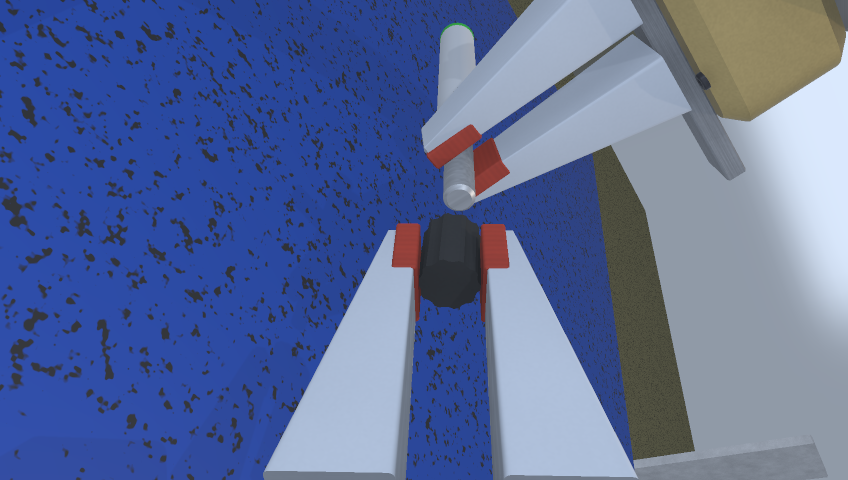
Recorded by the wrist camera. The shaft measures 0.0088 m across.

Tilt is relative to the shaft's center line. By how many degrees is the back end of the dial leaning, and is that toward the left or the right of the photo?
3°, toward the left.
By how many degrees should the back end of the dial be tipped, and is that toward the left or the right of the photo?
3°, toward the right.
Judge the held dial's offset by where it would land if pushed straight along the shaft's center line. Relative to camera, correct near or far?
Near
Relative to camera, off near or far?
Far
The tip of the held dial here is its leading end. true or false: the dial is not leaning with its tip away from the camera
false
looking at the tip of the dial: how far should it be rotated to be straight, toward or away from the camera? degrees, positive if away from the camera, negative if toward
-2°
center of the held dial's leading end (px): (452, 237)
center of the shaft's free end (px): (459, 199)
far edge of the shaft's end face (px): (459, 210)
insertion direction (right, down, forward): [0.03, -0.60, 0.80]
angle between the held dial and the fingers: 3°
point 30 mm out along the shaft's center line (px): (460, 273)
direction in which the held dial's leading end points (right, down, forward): [0.07, -0.56, 0.82]
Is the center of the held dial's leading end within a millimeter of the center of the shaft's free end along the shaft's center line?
no
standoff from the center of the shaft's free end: 15.1 mm
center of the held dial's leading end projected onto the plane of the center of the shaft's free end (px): (452, 202)
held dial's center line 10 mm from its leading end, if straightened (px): (452, 262)
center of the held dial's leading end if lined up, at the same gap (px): (459, 233)
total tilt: 3°
